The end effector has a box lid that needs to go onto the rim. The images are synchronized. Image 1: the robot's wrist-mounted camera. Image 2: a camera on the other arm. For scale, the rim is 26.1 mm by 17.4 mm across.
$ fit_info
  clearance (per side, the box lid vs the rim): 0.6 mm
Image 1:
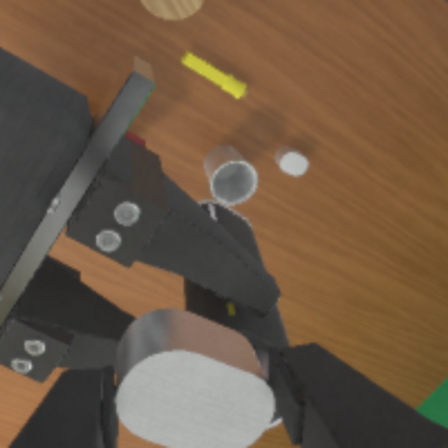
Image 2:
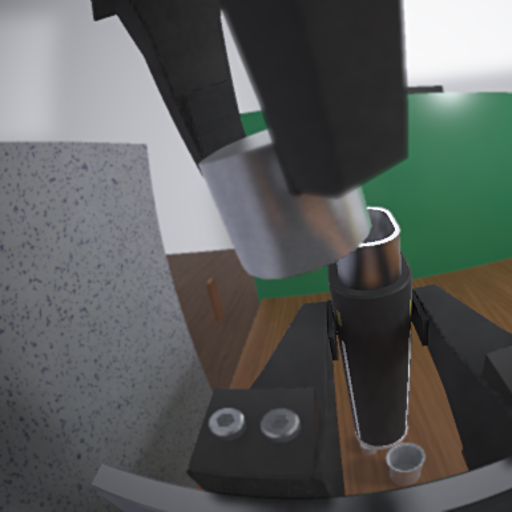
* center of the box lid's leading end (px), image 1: (187, 360)
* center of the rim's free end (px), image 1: (248, 402)
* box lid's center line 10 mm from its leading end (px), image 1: (192, 387)
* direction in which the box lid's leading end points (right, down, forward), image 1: [-0.02, -0.21, 0.98]
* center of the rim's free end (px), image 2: (363, 224)
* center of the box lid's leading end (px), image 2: (304, 228)
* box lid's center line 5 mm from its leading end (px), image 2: (294, 201)
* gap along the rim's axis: 13.5 mm
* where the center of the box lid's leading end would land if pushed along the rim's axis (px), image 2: (316, 292)
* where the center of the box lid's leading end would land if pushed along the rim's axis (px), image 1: (185, 322)
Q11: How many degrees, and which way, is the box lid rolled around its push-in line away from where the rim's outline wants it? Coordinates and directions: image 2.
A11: 5.8° counterclockwise.
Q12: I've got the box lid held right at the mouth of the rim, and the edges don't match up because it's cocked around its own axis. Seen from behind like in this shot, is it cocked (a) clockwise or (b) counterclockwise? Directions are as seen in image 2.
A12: b
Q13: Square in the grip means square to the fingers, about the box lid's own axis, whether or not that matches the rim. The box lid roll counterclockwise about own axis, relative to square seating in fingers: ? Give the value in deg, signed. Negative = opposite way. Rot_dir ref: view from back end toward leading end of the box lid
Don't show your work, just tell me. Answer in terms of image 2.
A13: -31.6
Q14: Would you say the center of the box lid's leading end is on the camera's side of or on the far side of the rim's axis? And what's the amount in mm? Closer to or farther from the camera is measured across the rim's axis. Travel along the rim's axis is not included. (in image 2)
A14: 29.4 mm to the camera's side
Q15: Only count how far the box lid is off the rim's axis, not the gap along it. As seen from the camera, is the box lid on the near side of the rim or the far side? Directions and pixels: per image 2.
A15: near
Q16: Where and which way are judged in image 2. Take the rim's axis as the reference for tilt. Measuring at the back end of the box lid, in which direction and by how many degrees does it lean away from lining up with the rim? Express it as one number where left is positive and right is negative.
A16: +9.6°
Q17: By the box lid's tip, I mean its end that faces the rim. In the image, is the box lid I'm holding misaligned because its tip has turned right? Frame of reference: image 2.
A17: Yes
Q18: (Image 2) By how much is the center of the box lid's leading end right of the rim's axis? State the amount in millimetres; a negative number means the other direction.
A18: -12.4
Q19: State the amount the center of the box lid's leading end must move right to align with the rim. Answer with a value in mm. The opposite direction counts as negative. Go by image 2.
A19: 12.4
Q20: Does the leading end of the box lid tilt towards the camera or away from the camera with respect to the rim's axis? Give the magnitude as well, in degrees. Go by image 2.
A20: 1.2° away
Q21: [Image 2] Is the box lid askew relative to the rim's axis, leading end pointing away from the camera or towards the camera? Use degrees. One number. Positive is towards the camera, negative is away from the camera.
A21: -1.2
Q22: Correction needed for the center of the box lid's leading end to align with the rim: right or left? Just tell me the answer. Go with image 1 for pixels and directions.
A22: right
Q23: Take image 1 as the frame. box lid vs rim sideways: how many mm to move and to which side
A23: 13.0 mm, right
